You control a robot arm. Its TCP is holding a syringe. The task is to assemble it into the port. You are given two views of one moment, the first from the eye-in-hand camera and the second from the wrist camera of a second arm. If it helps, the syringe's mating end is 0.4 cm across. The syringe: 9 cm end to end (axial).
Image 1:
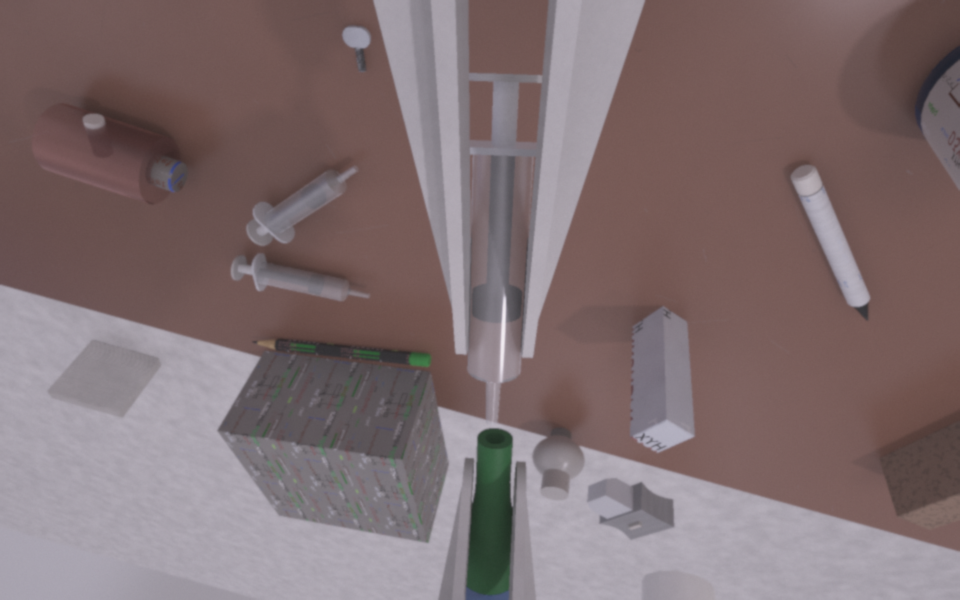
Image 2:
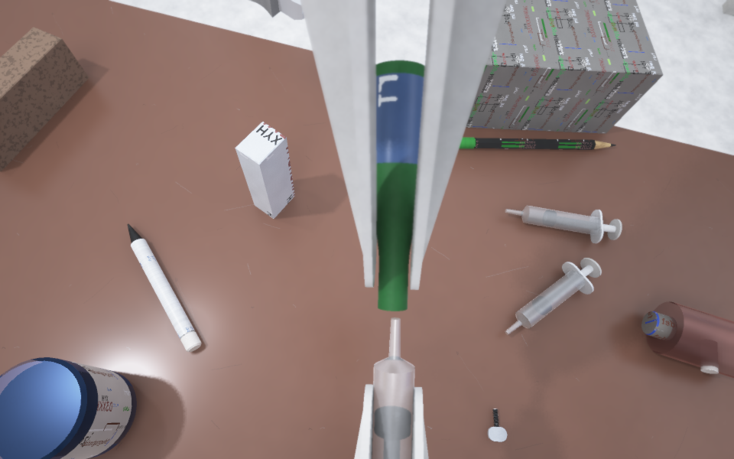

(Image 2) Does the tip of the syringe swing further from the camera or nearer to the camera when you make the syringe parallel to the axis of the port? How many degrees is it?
0 degrees
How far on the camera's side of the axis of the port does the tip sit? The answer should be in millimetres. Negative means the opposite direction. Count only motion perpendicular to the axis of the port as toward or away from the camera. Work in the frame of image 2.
-1.9
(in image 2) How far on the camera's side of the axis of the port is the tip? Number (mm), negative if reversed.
-1.9
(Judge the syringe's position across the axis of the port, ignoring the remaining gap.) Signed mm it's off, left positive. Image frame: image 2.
-1.2 mm
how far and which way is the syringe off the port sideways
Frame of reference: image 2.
1.2 mm right
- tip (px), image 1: (491, 422)
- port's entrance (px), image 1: (495, 438)
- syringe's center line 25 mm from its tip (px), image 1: (495, 340)
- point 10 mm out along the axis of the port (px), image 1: (496, 406)
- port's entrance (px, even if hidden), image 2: (392, 308)
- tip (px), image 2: (395, 318)
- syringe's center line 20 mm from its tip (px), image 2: (393, 376)
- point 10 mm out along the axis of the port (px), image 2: (391, 337)
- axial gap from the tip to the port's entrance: 3.9 mm
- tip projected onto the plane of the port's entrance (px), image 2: (395, 307)
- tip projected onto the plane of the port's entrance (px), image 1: (491, 434)
